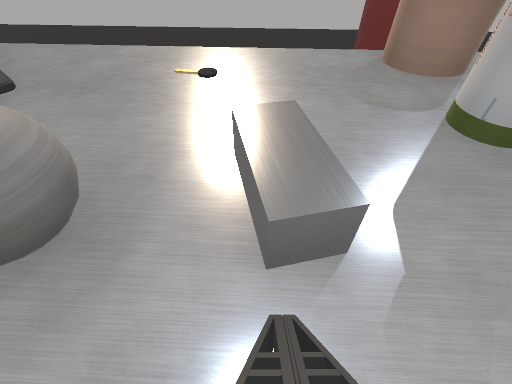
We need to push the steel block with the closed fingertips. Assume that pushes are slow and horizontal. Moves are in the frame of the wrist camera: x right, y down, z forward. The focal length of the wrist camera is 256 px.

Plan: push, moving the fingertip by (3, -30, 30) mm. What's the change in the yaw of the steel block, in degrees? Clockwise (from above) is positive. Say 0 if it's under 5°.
0

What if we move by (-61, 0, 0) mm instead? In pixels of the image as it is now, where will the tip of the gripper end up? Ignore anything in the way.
(115, 329)

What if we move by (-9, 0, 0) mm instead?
(257, 329)
